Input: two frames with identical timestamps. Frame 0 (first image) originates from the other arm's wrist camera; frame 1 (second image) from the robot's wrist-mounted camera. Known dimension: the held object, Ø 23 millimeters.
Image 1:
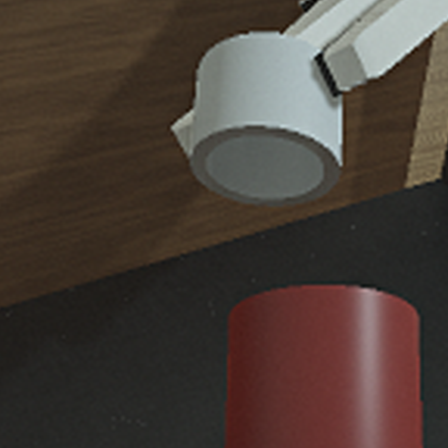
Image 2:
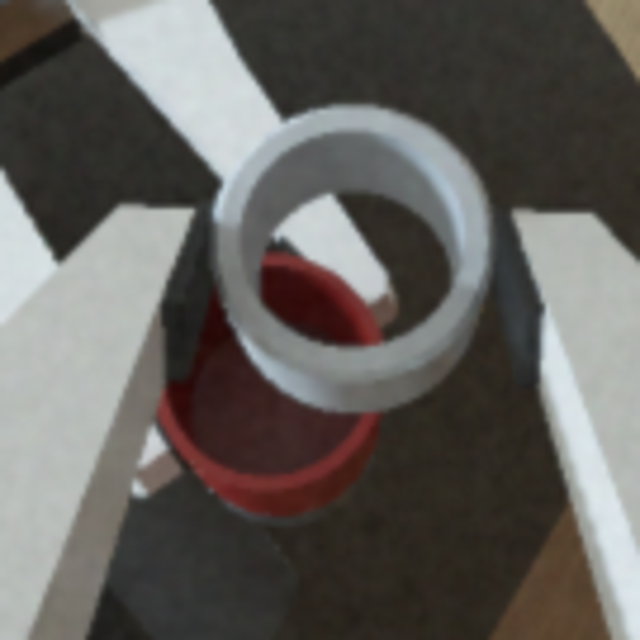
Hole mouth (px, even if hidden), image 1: [323, 321]
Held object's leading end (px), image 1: [265, 169]
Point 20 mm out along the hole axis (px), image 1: [323, 191]
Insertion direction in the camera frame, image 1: [0.00, 0.96, -0.27]
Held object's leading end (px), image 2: [355, 284]
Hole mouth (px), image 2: [268, 366]
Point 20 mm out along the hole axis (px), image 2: [255, 322]
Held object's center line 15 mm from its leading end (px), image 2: [351, 237]
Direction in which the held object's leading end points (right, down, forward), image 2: [0.04, 0.41, 0.91]
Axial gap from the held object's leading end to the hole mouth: 25.8 mm
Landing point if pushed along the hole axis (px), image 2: [354, 348]
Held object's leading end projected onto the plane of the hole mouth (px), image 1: [261, 330]
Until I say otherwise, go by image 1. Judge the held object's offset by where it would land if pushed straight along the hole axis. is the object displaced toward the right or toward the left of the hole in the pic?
toward the left
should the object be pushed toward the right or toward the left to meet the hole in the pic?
toward the right
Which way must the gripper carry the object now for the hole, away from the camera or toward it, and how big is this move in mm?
Toward the camera, 4.3 mm.
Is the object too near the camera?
No
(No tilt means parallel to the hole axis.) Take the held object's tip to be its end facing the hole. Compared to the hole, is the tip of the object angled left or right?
Left.
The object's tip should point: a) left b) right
b
